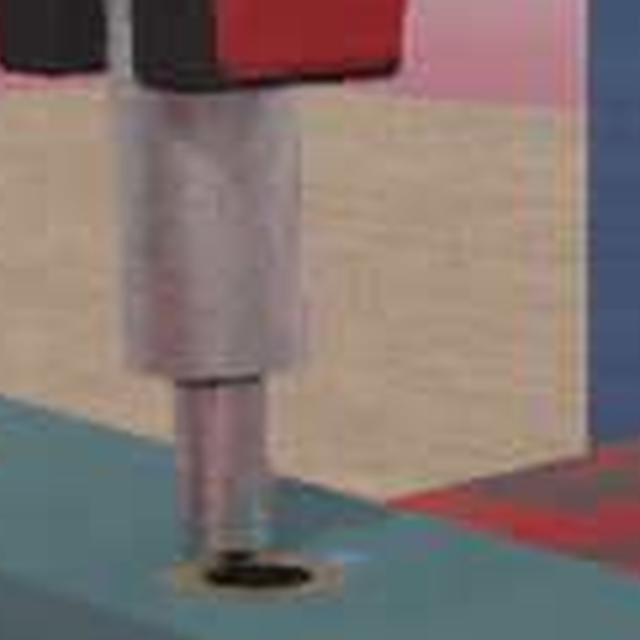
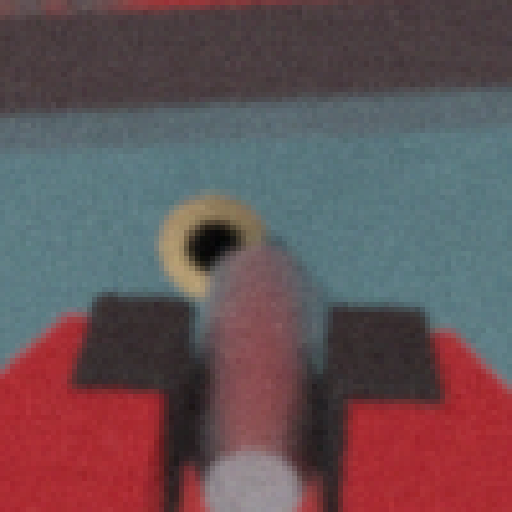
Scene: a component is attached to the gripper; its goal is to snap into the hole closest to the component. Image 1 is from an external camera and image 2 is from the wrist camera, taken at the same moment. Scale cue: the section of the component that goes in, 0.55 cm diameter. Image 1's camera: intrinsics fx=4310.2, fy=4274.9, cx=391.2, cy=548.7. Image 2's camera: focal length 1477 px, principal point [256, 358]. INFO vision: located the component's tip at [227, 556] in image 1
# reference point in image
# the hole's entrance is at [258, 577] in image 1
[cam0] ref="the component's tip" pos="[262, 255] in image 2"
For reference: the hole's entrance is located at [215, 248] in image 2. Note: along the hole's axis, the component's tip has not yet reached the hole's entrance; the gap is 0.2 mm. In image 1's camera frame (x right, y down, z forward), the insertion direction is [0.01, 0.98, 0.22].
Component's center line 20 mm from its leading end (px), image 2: [259, 339]
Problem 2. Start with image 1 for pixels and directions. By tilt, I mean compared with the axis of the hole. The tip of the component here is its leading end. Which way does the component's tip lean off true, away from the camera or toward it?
Toward
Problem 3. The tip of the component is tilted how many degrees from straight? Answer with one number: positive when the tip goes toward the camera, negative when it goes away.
+2°
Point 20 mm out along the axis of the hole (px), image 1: [252, 222]
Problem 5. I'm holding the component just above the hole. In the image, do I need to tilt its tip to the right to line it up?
No
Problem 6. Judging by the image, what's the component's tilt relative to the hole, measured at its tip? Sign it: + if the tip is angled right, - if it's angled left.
2°
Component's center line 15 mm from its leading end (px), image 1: [213, 294]
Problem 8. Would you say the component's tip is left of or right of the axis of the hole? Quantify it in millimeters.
2 mm left
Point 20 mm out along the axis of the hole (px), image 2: [194, 333]
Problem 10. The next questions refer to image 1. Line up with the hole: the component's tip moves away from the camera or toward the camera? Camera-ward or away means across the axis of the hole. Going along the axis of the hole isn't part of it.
Toward
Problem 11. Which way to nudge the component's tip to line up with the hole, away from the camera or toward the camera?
Toward
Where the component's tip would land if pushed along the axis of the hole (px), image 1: [227, 560]
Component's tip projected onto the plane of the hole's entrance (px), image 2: [263, 254]
